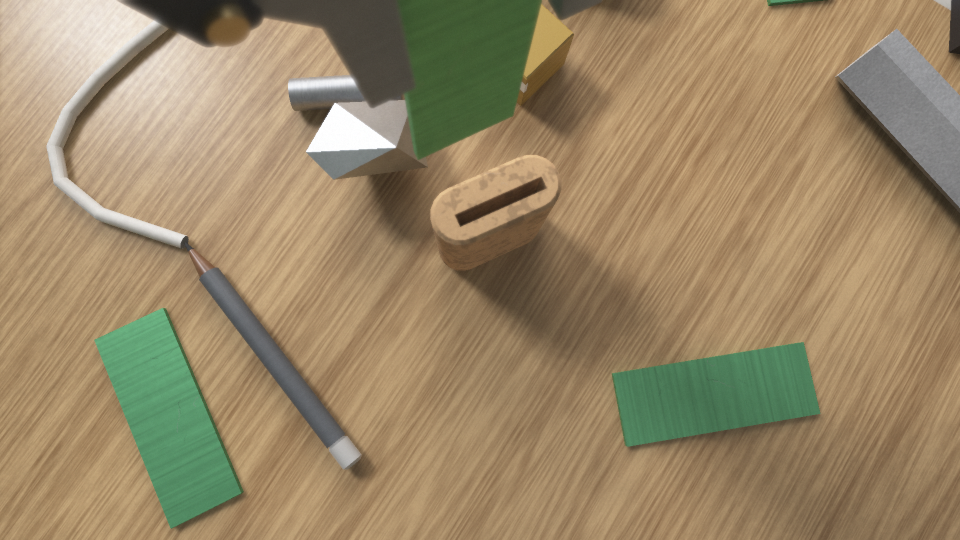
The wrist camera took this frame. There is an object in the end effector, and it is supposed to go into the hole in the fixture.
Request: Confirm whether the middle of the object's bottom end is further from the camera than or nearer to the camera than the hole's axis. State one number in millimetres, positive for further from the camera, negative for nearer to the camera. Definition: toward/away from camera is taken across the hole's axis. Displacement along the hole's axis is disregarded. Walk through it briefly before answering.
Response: Leading end at (463, 134), hole at (501, 201)
Gap along the axis ≈ 27.4 mm
Pushed straight in, it lands at (464, 168)
Its miss has a component of 29.5 px further from the camera
Scale that way ≈ 3.23 px/mm
Offset = 29.5 / 3.23 = 9.1 mm
Answer: 9.1
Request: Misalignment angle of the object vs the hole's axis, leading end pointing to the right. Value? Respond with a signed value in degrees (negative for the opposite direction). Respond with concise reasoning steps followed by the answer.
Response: Leading end at (463, 134)
50 mm back along its center line: (470, 21)
If it were straight, that would be at (463, 25)
The difference has a component of 6.6 px to the right
At about 5.85 px/mm, that's 6.6 / 5.85 = 1.1 mm
Its back end leans asin(1.1 / 50) = 1° that way, so its leading end points to the left
Answer: -1
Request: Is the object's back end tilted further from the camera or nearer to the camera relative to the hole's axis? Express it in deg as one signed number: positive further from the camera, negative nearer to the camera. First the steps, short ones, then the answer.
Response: Leading end at (463, 134)
50 mm back along its center line: (470, 21)
If it were straight, that would be at (463, 25)
The difference has a component of 5.6 px further from the camera
At about 5.43 px/mm, that's 5.6 / 5.43 = 1.0 mm
Its back end leans asin(1.0 / 50) = 1° that way, so its leading end points nearer to the camera
Answer: 1
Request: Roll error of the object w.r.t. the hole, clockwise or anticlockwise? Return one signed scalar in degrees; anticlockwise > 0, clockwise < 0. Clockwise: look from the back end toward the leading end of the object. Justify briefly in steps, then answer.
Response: Across its leading end, its midline runs from (416, 156) to (510, 112)
Matched to the hole, that would run from (415, 154) to (511, 114)
So it's rolled about 2° anticlockwise
Answer: 2
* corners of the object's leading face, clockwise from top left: (413, 152), (508, 108), (513, 116), (418, 160)
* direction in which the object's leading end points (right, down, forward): [-0.05, 0.16, 0.99]
